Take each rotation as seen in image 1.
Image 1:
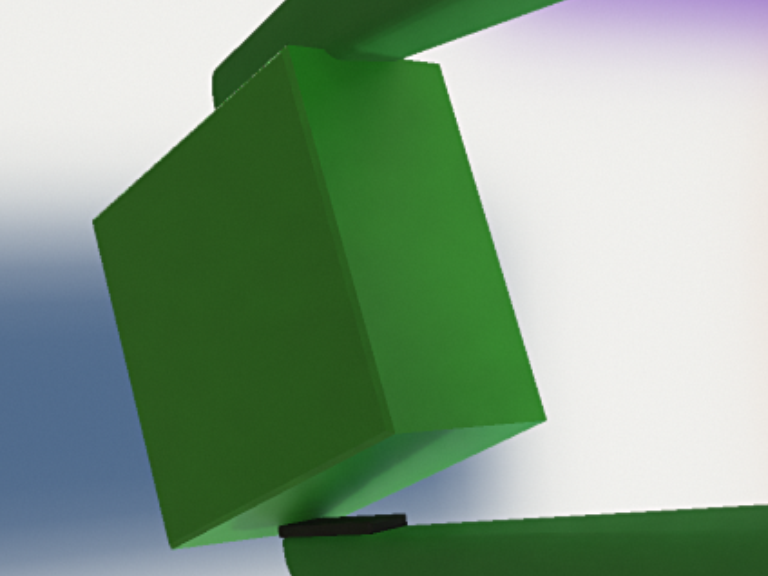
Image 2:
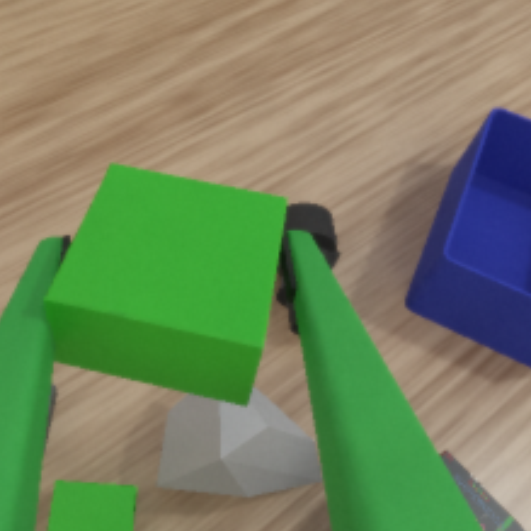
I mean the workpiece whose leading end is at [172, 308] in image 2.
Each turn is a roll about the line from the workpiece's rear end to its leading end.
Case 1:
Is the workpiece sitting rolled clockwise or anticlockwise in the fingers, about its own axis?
Anticlockwise
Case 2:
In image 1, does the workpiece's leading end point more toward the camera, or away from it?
Toward
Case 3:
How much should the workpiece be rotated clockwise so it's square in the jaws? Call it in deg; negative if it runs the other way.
14
